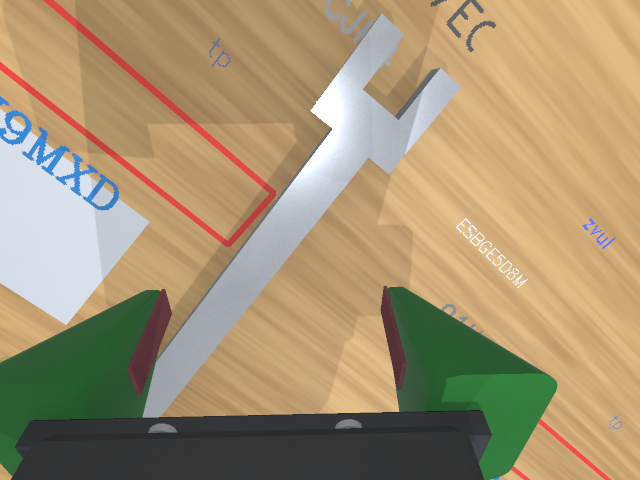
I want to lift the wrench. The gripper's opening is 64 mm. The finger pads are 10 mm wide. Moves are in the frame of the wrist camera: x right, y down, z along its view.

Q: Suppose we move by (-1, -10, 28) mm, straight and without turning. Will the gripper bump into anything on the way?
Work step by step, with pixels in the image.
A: Path of the gripper's tip: (276, 299) to (282, 261)
Height above the table: 52 mm to 22 mm
Nothing is in the way.
Answer: No.

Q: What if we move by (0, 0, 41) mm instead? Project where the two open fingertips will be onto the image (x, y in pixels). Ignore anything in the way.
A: (207, 285) and (366, 283)

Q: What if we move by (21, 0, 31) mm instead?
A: (256, 288) and (424, 286)
